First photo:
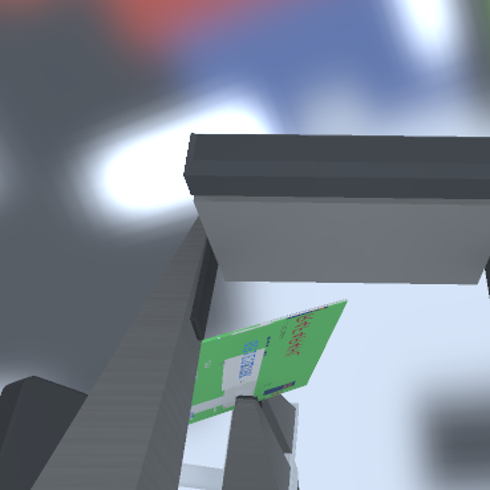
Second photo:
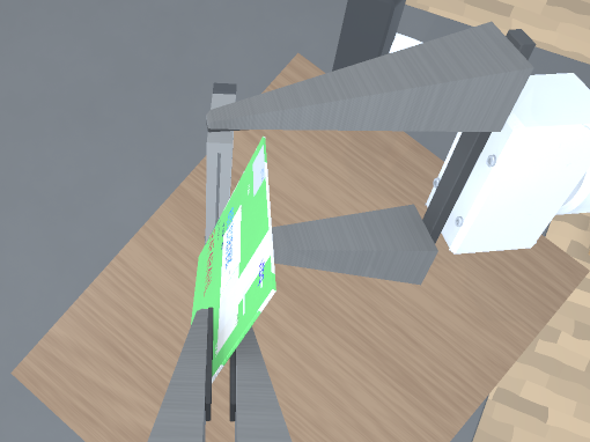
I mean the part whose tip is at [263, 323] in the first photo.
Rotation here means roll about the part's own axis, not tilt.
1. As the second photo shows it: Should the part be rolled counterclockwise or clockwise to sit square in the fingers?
Counterclockwise

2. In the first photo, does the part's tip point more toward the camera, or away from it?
Toward

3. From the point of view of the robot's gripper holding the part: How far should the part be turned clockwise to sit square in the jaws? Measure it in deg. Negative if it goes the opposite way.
-25
